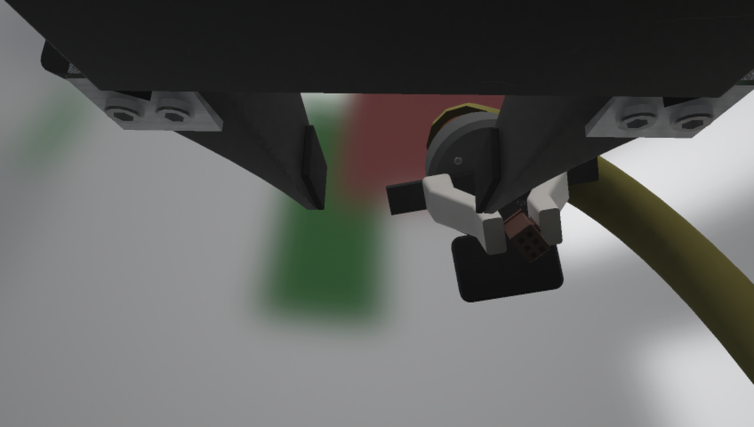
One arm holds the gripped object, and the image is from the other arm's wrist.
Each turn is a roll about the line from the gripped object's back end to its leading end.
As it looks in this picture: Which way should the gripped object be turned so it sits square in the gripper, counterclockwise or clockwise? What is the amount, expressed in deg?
Clockwise, 30°

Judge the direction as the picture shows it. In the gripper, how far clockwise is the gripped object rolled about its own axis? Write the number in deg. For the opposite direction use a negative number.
-30

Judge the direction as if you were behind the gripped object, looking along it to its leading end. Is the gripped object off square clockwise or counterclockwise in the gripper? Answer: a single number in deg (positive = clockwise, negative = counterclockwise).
30

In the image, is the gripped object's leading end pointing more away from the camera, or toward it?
Toward
